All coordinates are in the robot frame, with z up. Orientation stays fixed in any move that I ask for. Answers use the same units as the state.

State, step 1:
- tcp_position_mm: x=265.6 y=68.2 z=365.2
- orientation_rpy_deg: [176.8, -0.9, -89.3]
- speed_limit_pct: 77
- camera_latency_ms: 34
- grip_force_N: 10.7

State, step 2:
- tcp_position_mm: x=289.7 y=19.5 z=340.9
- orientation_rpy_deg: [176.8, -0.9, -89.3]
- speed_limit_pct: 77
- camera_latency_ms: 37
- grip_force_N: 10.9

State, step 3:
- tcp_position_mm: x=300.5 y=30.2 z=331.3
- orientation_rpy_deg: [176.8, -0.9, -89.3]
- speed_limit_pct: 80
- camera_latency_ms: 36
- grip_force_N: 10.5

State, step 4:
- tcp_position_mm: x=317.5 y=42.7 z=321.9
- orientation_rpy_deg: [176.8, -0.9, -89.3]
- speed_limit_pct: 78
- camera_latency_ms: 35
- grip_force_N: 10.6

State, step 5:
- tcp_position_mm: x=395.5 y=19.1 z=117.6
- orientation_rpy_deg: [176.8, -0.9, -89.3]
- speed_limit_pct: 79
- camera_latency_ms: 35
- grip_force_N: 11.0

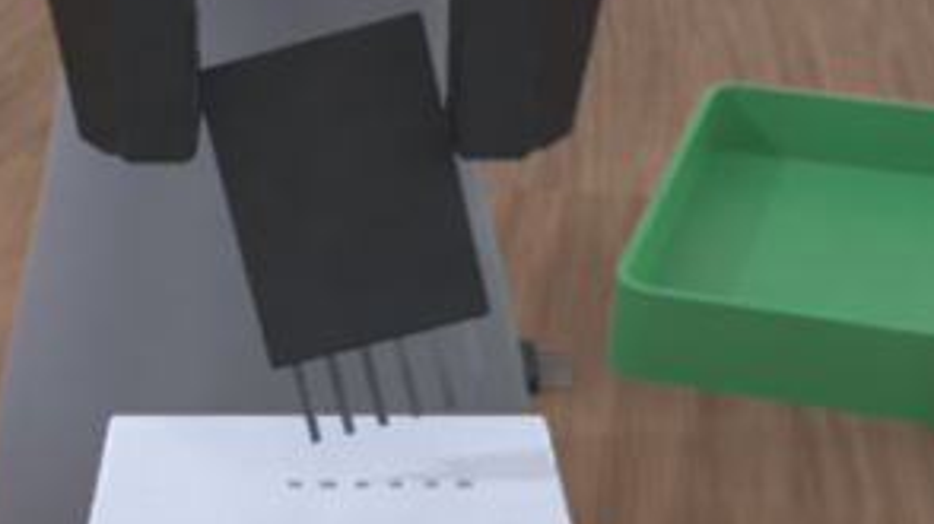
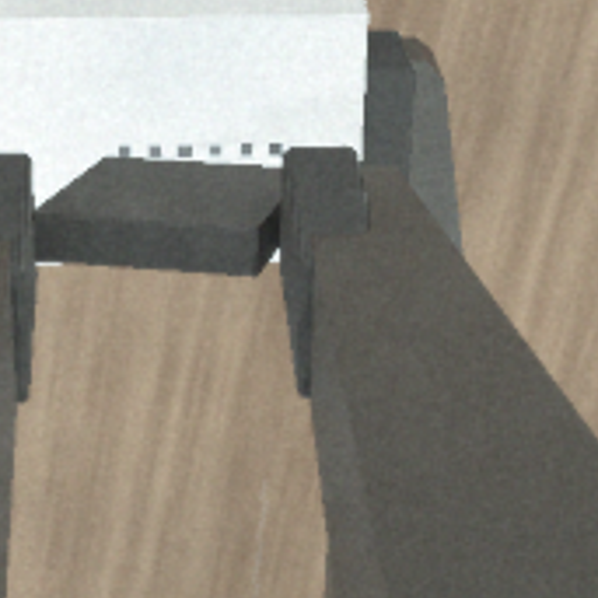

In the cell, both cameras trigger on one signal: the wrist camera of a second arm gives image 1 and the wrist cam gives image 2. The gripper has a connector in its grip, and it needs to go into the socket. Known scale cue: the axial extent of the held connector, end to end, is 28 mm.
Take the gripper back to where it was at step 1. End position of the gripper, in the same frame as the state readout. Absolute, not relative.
x=265.6 y=68.2 z=365.2
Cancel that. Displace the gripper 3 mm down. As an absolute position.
x=395.5 y=19.1 z=114.6
